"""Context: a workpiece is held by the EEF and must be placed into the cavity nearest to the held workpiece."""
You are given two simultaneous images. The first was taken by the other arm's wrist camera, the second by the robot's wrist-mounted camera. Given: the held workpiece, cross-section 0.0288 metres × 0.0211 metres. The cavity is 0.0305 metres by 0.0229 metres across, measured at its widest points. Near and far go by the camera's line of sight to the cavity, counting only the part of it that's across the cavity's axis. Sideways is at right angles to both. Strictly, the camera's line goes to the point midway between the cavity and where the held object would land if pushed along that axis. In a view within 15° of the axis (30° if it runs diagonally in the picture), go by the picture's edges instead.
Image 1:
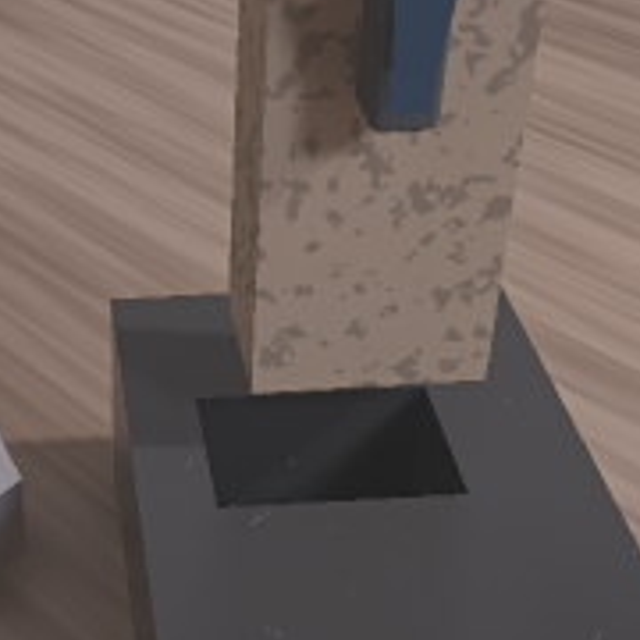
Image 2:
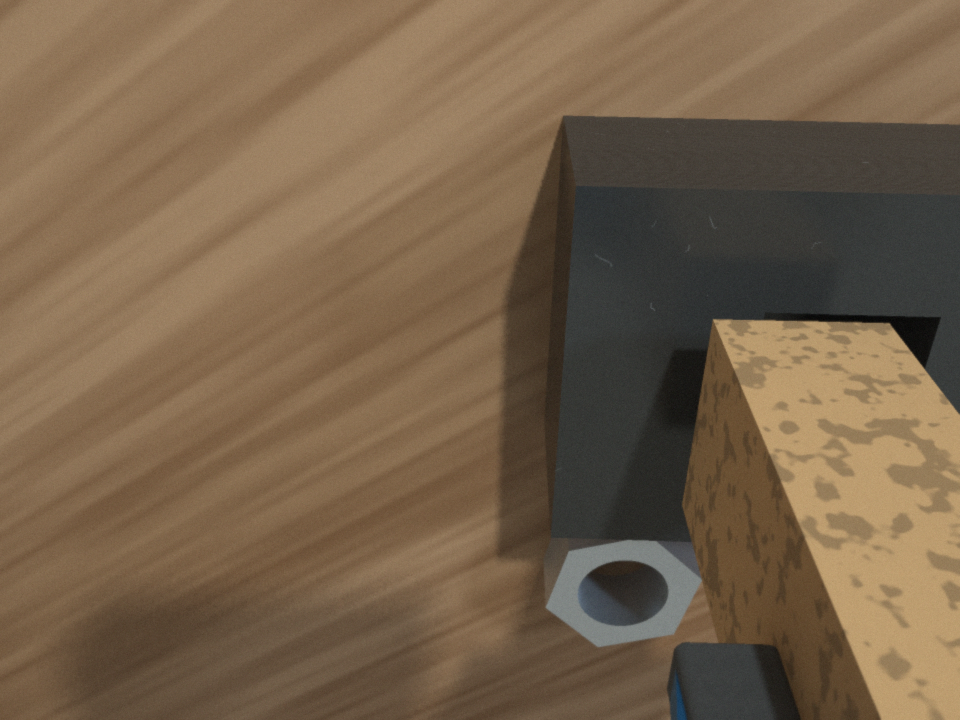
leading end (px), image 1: [351, 340]
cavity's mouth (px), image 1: [325, 444]
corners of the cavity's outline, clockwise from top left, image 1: [194, 398], [424, 385], [469, 494], [216, 508]
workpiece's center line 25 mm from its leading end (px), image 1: [367, 166]
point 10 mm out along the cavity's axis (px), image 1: [331, 379]
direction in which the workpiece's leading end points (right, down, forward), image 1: [0.06, 0.80, 0.60]
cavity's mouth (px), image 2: [828, 411]
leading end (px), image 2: [778, 418]
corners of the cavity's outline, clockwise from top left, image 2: [765, 312], [941, 317], [884, 499], [728, 495]
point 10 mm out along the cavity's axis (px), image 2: [851, 454]
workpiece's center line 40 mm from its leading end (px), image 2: [893, 668]
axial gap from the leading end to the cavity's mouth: 9 mm
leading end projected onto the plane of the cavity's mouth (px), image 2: [761, 382]
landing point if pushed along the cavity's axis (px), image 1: [345, 396]
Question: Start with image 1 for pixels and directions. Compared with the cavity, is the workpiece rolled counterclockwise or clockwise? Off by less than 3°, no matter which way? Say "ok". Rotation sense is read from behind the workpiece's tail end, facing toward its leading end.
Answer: ok
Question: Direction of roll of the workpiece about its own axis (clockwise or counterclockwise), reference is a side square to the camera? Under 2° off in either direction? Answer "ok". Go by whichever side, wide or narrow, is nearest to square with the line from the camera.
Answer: counterclockwise
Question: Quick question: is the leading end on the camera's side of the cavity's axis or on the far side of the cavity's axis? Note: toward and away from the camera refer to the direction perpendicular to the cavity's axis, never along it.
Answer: far side
